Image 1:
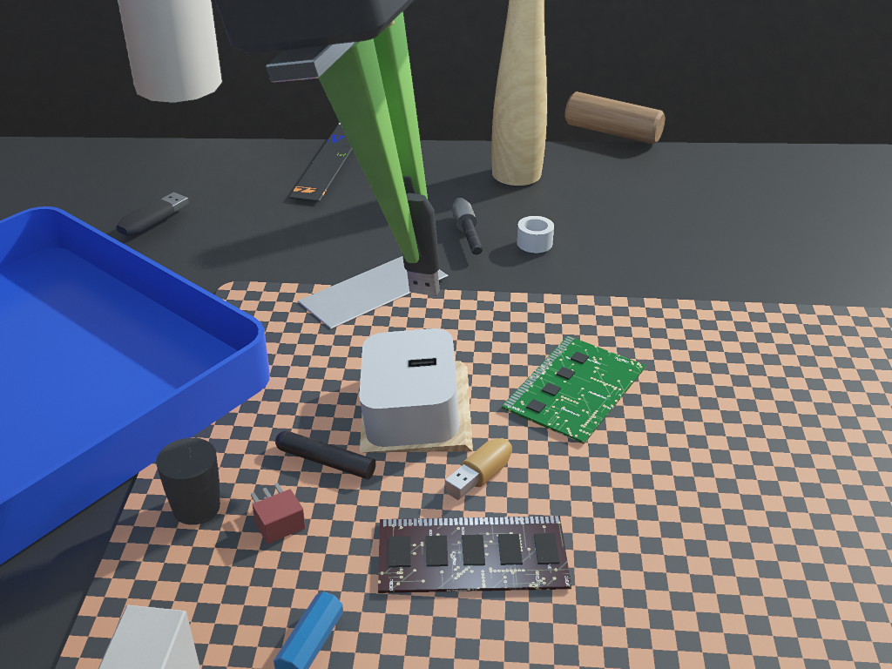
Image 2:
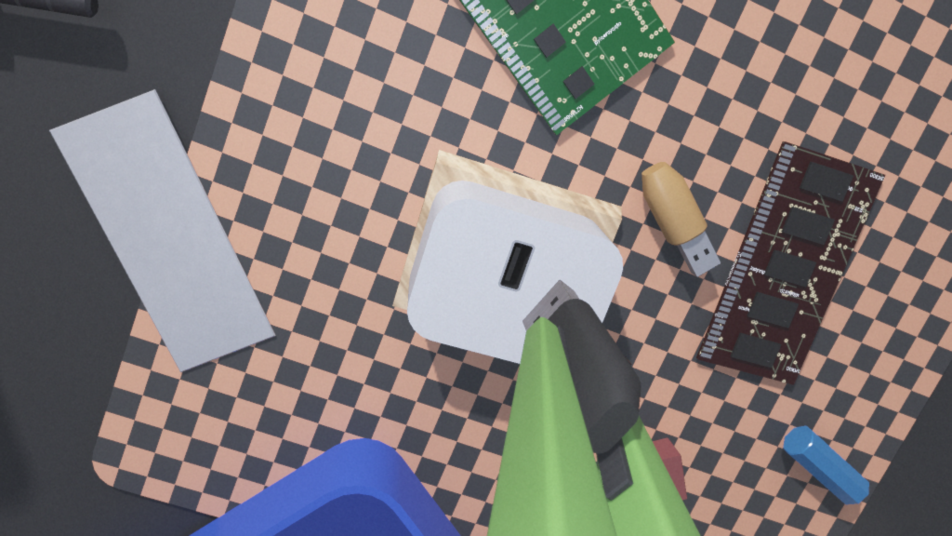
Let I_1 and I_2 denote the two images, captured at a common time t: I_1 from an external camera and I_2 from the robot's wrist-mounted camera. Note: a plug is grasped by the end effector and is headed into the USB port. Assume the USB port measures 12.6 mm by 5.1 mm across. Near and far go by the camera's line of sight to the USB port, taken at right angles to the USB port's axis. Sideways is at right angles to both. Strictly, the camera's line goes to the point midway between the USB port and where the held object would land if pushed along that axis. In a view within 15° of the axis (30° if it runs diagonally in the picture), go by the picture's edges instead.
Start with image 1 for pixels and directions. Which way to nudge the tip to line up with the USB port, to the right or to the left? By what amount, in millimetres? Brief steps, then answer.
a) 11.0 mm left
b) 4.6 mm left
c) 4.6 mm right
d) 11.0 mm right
Tip at x=424, y=291, USB port at x=422, y=362
Gap along the axis ≈ 37.8 mm
Pushed straight in, it lands at x=432, y=362
Its miss has a component of 10.5 px to the right
Scale that way ≈ 2.29 px/mm
Offset = 10.5 / 2.29 = 4.6 mm
Answer: b

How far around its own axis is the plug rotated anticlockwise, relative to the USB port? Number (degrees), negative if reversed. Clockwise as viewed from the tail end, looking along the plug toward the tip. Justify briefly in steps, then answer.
Across its tip, its midline runs from x=411, y=289 to x=438, y=293
Matched to the USB port, that would run from x=410, y=292 to x=439, y=290
So it's rolled about 22° clockwise
Answer: -22

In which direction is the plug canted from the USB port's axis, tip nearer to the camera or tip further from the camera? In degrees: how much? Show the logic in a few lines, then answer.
If it were straight, the plug would be seen about 55° from end-on
It's seen about 54° from end-on
Its tail end leans 55 - 54 = 1° nearer to the camera, so its tip points further from the camera
Answer: 1 deg further

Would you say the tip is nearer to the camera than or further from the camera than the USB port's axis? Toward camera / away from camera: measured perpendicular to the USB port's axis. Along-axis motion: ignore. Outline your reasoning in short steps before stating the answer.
Image 1: tip at x=424, y=291, USB port at x=422, y=362
Image 2: tip at x=548, y=306, USB port at x=516, y=266
Let g be the gap along the axis, d the offset away from image 1's camera, and s the offset to the right in image 1
s ≈ 4.6 mm
In image 1 it looks 29.1 mm out along the axis: 0.78 g + 0.62 d = 29.1
In image 2 it looks 10.2 mm out along the axis: 0.35 g - 0.54 d - 0.76 s = 10.2
Solving: g = 37.9 mm, d = -0.8 mm
Answer: Nearer

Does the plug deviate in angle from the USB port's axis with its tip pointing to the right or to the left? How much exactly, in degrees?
0 deg
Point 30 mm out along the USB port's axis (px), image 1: x=415, y=307
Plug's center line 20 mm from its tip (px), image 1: x=420, y=251
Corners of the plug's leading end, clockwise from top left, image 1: x=413, y=286, x=440, y=290, x=436, y=296, x=409, y=292
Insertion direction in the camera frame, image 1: [0.08, 0.79, 0.61]
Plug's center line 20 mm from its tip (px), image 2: x=570, y=349
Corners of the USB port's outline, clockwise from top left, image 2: x=515, y=241, x=533, y=246, x=517, y=289, x=499, y=284
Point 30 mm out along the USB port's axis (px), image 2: x=533, y=310
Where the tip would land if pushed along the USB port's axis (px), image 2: x=523, y=250

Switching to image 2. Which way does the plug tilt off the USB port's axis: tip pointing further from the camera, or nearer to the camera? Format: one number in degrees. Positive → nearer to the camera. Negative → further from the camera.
1
